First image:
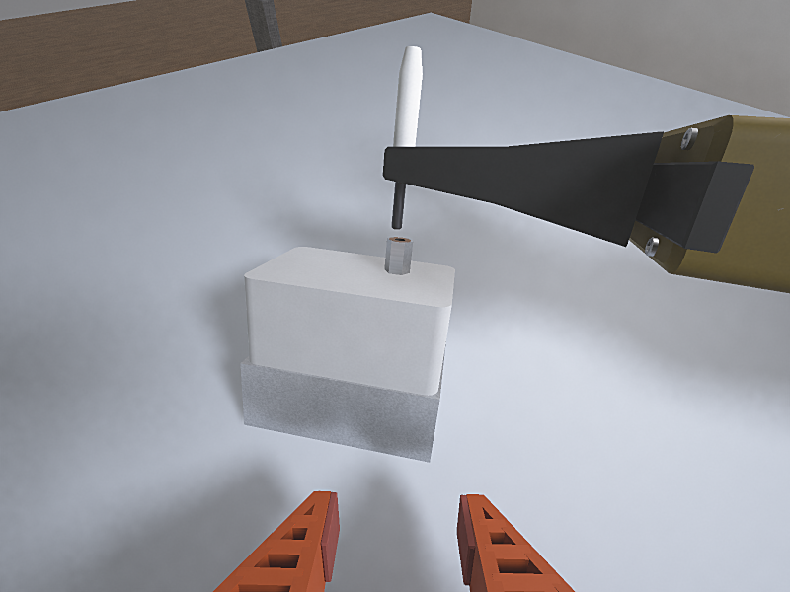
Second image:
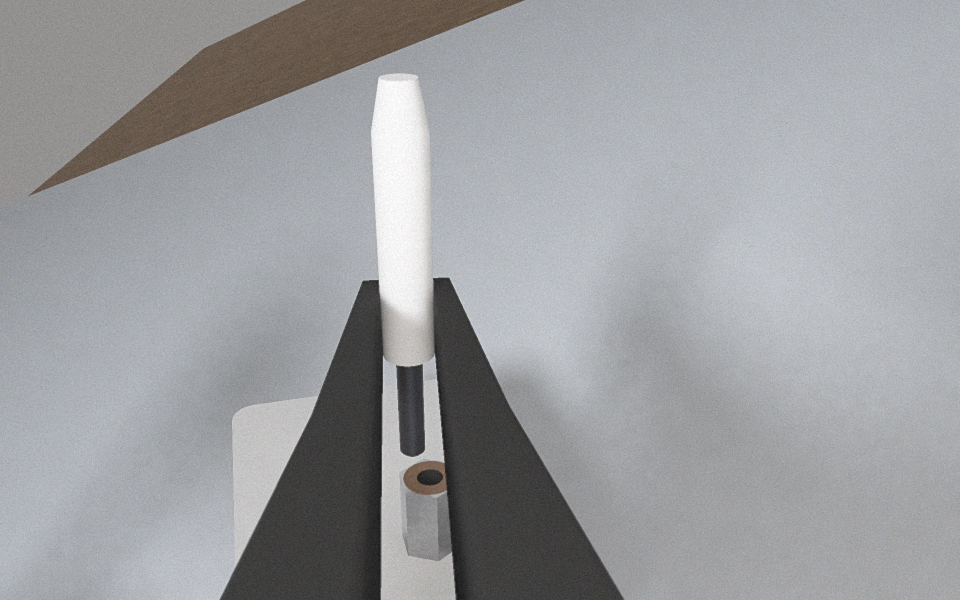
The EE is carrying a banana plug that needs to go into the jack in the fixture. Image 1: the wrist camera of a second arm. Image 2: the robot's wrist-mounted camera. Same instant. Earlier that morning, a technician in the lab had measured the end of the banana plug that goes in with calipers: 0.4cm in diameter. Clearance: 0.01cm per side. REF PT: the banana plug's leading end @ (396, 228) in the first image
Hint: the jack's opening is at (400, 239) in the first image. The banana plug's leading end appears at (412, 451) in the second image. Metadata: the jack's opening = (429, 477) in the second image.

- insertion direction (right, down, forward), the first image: [-0.09, 0.93, 0.37]
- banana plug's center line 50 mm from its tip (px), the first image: (410, 78)
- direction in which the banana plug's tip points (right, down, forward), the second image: [0.00, 0.90, 0.44]
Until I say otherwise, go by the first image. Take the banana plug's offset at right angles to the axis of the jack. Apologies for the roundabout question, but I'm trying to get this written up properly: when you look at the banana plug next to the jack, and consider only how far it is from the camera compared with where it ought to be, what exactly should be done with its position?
Move it farther from the camera
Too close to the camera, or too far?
Too close.
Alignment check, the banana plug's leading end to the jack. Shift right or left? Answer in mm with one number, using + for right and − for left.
1.8
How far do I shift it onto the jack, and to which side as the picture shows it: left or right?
1.8 mm to the right
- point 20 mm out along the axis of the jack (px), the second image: (426, 370)
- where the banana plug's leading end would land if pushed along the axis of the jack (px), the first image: (395, 240)
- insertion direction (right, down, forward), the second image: [0.00, 0.90, 0.44]
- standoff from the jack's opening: 4.5 mm
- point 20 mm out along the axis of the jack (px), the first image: (405, 186)
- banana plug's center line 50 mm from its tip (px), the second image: (400, 143)
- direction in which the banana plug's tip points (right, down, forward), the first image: [-0.09, 0.93, 0.37]
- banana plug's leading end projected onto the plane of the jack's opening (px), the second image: (413, 474)
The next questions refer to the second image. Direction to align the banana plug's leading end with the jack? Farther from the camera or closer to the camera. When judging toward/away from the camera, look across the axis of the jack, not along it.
closer
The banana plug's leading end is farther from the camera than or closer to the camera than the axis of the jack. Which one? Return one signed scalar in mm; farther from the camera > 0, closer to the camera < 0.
1.0
